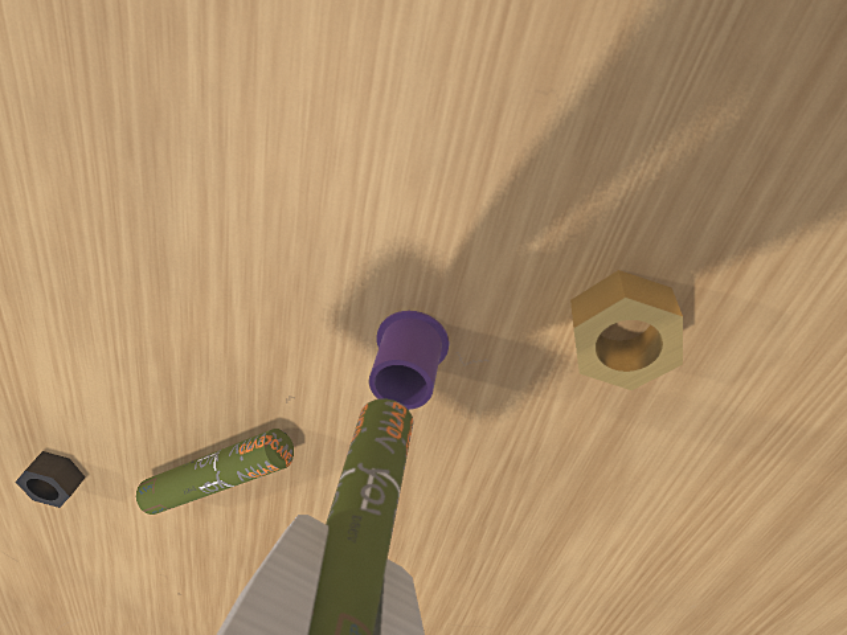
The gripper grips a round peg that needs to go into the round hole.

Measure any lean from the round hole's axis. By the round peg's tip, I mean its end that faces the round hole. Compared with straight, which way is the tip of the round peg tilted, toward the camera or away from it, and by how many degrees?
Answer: Away from the camera, 3°
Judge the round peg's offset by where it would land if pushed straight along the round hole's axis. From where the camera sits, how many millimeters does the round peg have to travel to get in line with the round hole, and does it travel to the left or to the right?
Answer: 1.3 mm, to the right
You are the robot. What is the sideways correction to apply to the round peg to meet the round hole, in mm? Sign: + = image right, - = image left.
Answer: +1.3 mm
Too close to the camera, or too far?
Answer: Too far.
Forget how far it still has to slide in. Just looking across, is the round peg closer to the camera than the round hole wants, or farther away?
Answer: farther away
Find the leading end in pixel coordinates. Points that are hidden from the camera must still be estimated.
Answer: x=387, y=414
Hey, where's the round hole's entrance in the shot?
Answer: x=400, y=385
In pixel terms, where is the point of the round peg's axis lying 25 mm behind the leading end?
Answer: x=369, y=488
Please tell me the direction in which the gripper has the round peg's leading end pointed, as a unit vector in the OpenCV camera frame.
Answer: [0.12, -0.53, 0.84]
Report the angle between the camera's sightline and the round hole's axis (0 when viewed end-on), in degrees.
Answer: 43
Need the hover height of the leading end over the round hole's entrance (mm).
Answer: 8.5
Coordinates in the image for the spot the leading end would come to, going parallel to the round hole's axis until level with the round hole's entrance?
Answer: x=393, y=392
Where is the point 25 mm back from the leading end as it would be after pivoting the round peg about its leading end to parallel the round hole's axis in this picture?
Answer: x=366, y=491
